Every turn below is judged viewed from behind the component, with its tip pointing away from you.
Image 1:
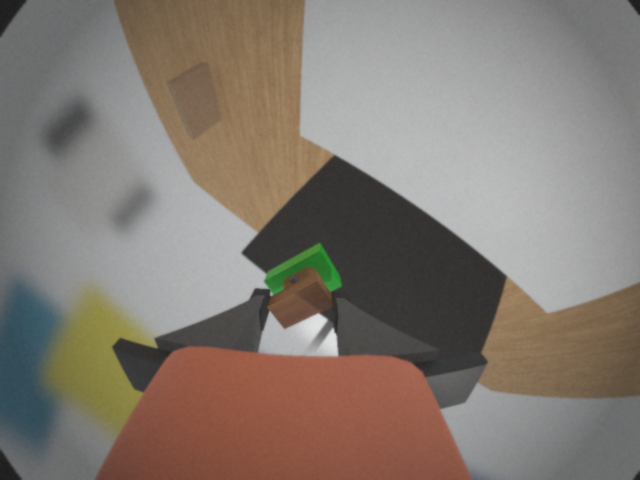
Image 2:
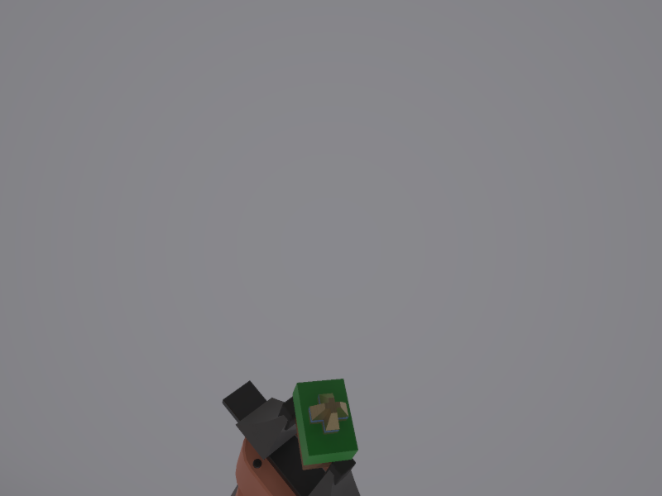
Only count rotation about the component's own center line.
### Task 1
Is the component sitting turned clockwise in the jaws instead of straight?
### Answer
no

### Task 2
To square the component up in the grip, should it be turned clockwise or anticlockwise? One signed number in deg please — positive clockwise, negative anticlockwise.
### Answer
32
